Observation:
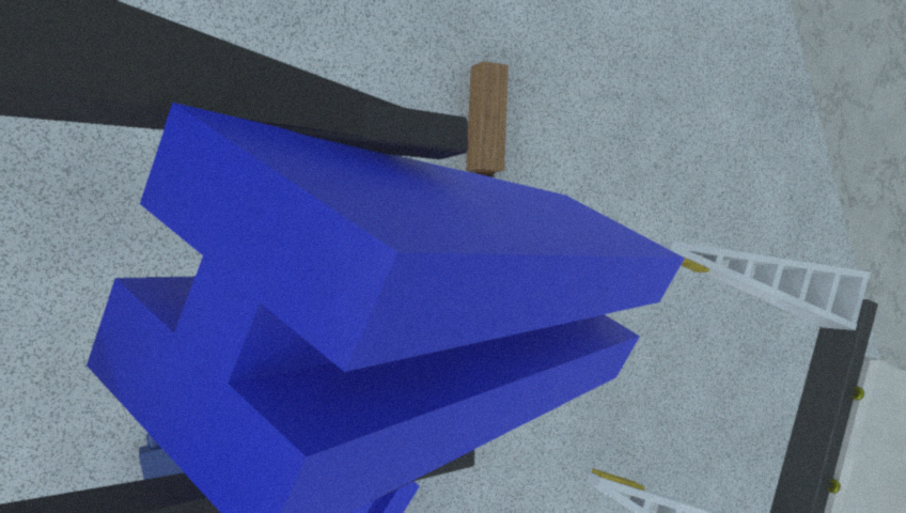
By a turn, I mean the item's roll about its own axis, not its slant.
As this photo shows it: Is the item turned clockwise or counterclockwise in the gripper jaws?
clockwise
